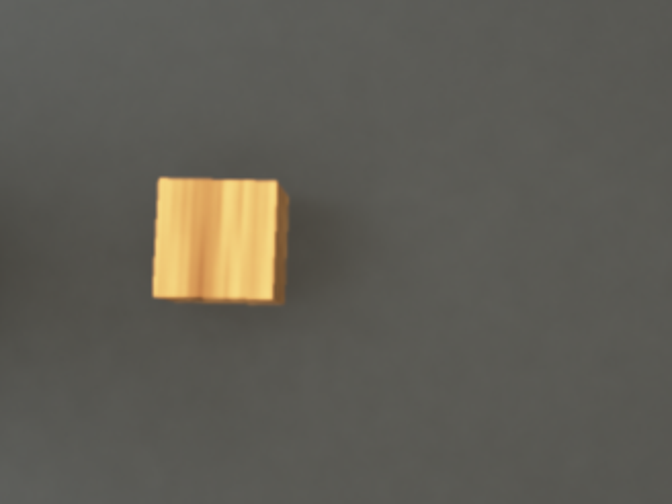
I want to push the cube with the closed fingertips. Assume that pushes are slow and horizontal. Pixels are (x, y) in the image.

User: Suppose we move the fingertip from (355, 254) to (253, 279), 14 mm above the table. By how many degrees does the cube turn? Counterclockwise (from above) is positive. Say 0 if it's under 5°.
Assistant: -20
